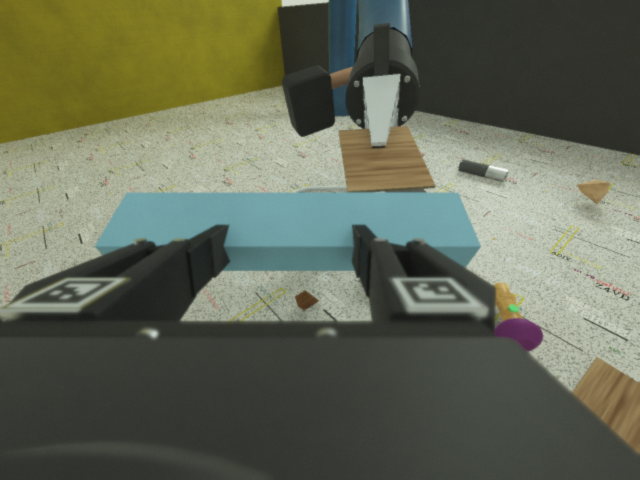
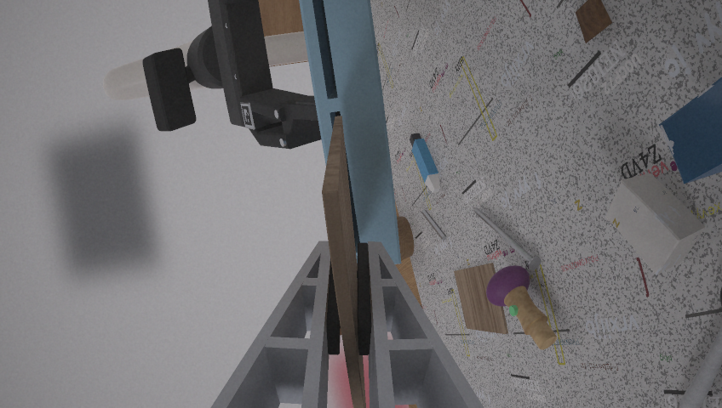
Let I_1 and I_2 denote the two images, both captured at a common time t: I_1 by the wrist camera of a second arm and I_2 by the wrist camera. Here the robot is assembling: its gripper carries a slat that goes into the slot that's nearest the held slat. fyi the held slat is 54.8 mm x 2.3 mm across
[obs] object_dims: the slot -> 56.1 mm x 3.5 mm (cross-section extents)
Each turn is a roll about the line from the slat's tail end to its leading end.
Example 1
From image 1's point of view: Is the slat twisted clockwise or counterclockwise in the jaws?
Clockwise

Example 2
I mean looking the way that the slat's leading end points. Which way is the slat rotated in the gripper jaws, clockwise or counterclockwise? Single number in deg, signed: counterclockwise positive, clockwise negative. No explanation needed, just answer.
6
